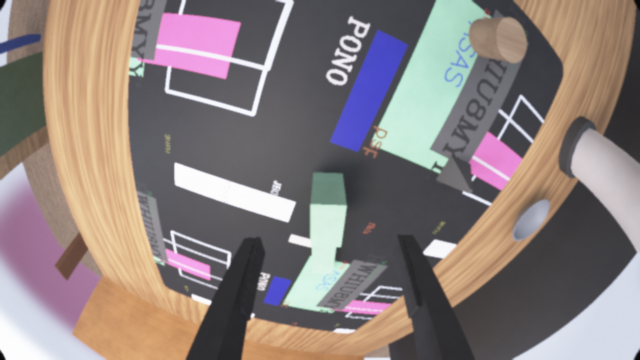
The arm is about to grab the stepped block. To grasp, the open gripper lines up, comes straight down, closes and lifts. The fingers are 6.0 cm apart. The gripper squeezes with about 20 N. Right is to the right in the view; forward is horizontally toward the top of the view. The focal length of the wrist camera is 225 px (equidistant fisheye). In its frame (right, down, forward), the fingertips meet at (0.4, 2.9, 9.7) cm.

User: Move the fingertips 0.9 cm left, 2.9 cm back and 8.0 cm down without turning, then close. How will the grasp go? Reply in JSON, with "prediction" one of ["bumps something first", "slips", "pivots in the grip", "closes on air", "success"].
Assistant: {"prediction": "success"}

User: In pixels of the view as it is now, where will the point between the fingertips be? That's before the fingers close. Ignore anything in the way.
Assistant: (315, 192)

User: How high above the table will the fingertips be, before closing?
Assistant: 2.7 cm
